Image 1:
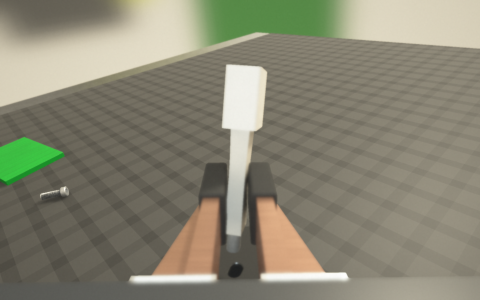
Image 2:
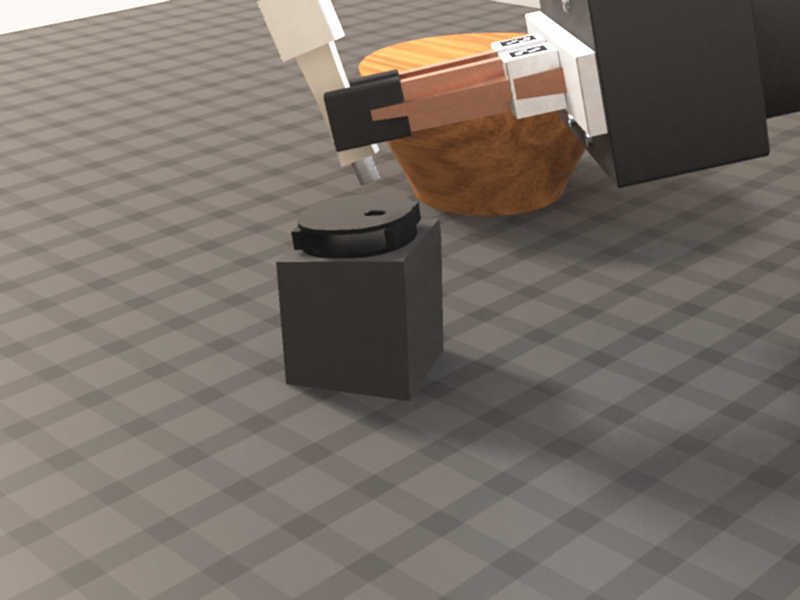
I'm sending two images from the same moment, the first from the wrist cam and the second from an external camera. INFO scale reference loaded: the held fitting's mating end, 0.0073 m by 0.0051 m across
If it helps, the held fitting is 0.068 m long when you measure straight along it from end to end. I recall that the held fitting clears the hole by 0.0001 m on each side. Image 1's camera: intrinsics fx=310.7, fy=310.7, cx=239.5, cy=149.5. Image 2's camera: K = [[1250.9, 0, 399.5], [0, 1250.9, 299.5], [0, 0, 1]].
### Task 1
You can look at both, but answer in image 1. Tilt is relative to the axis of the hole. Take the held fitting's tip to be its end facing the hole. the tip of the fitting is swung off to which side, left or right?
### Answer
left
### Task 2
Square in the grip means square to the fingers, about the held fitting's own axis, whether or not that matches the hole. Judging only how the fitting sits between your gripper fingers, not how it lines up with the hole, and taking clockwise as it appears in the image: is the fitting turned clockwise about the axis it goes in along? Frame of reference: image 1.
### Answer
Yes
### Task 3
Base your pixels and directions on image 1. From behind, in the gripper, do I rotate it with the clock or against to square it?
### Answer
against
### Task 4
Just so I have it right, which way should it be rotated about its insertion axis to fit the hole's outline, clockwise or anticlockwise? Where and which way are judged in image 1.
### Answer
Clockwise
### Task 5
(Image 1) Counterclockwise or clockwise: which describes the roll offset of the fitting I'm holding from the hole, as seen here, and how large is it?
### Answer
Counterclockwise, 10.2°.
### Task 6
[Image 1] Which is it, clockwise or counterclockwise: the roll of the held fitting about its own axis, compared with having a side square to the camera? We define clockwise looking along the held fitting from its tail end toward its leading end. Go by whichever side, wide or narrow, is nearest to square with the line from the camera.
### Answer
Clockwise
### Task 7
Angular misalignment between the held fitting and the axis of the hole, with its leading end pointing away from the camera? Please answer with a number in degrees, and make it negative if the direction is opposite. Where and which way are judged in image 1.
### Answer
-14.0
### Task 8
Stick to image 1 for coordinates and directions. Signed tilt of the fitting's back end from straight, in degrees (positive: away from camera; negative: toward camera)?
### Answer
+14.0°
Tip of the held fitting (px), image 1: [233, 248]
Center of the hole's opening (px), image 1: [235, 269]
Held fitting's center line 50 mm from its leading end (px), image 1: [243, 120]
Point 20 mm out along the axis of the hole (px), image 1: [231, 230]
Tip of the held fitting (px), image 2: [370, 181]
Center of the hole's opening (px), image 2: [375, 213]
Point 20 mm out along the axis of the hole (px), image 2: [366, 156]
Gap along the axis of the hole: 11.2 mm
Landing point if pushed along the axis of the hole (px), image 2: [375, 212]
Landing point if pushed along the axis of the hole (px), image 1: [235, 270]
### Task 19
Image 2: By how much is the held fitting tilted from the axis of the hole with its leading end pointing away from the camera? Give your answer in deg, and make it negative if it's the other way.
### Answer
-9.1
